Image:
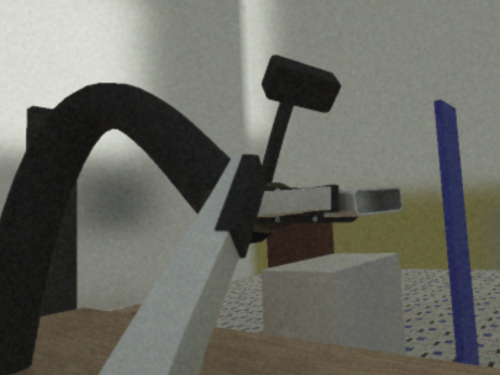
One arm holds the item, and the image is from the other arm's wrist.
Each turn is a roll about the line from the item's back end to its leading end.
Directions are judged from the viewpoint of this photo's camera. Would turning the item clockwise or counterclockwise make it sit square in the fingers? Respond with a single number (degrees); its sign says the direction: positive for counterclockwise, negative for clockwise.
-5
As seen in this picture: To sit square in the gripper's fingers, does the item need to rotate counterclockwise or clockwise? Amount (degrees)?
5 degrees clockwise
